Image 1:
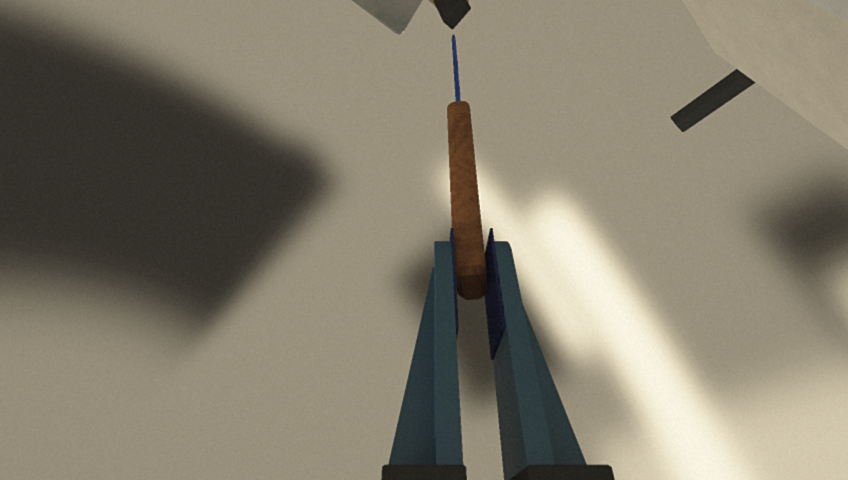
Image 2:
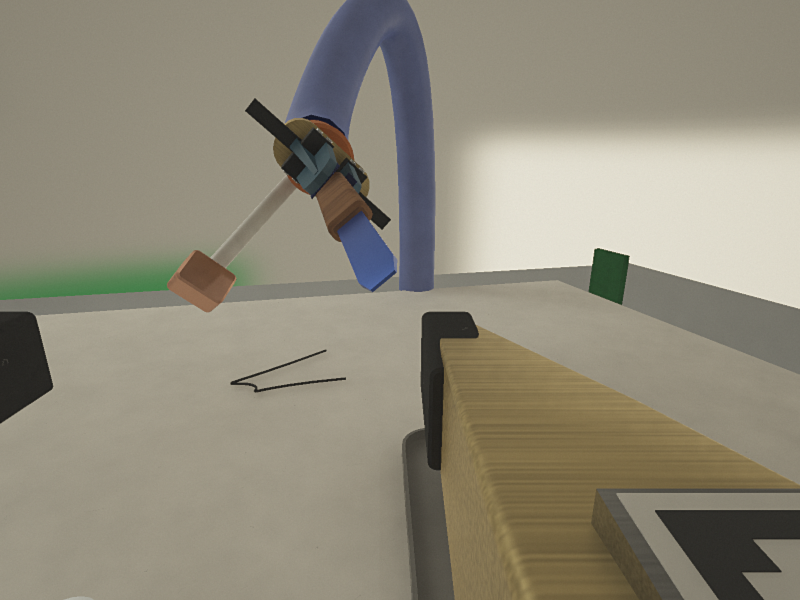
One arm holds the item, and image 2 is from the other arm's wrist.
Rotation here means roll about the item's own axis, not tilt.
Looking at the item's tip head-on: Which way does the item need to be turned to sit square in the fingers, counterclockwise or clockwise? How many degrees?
9 degrees counterclockwise
